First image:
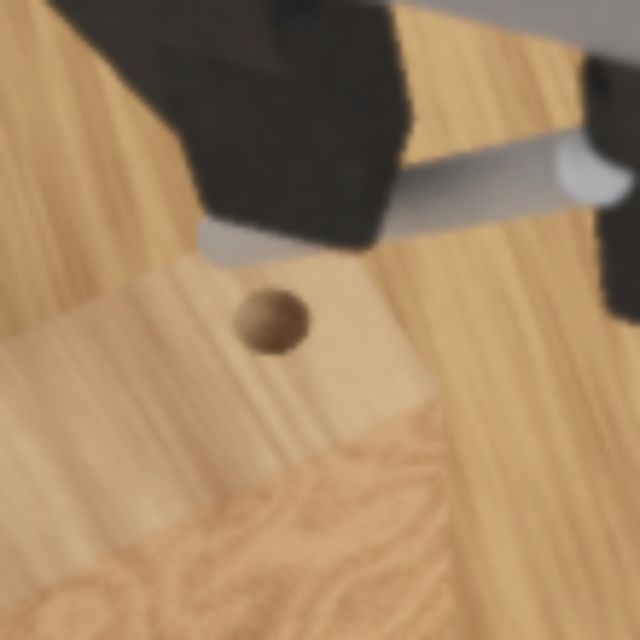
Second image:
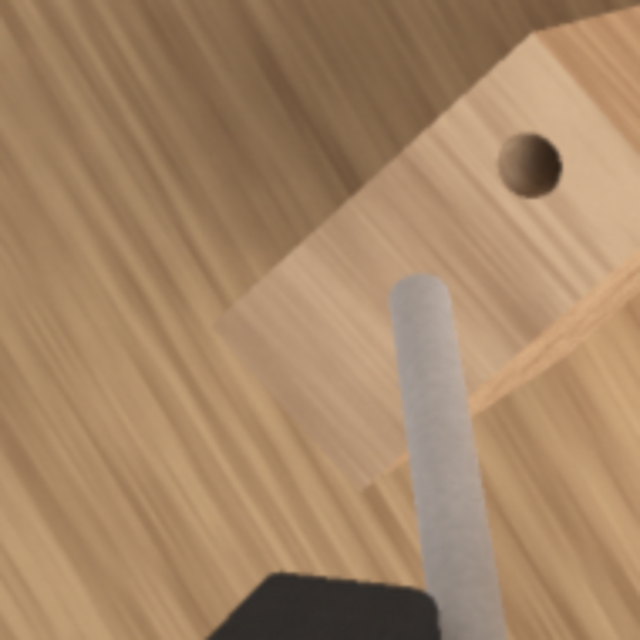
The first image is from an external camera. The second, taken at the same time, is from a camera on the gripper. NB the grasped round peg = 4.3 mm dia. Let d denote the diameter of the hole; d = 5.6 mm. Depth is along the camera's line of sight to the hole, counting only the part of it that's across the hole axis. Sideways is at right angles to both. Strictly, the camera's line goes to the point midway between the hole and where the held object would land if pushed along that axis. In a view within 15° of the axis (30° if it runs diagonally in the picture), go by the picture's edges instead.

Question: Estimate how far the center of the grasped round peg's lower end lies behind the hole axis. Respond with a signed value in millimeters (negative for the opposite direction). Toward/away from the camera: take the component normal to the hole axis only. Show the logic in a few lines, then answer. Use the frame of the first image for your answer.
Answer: The first image: tip at [227, 238], hole at [272, 321]
The second image: tip at [419, 297], hole at [529, 165]
Let g be the gap along the axis, d the offset away from the first image's camera, and s the offset to the right in the first image
s ≈ -2.4 mm
In the first image it looks 5.8 mm out along the axis: 0.52 g + 0.86 d + 0.01 s = 5.8
In the second image it looks 5.9 mm across the axis (down is positive): -1.0 d + 0.07 s = 5.9
Solving: g = 21.2 mm, d = -6.1 mm
Answer: -6.1

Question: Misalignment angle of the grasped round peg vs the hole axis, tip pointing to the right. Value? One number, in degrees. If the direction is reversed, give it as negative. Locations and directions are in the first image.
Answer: -17

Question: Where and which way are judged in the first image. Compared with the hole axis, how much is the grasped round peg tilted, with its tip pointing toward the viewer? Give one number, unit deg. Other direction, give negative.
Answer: -31

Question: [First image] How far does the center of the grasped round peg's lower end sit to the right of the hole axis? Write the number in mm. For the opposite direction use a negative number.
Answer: -2.4
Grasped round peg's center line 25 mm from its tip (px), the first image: [342, 215]
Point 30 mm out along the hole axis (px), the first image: [244, 85]
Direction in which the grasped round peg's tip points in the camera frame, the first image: [-0.39, -0.08, 0.92]
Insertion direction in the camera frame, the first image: [-0.03, 0.40, 0.92]
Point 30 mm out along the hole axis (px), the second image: [364, 233]
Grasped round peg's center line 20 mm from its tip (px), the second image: [443, 461]
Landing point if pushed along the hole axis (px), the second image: [529, 242]
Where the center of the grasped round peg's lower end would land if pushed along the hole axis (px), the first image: [248, 398]

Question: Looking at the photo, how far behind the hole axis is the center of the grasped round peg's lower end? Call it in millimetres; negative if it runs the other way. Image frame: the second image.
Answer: +3.0

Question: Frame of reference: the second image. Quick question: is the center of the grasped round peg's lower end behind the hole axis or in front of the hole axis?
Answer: Behind

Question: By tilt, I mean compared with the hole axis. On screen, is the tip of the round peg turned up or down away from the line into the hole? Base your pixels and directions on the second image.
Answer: up

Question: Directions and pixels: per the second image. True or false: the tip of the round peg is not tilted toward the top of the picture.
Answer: False
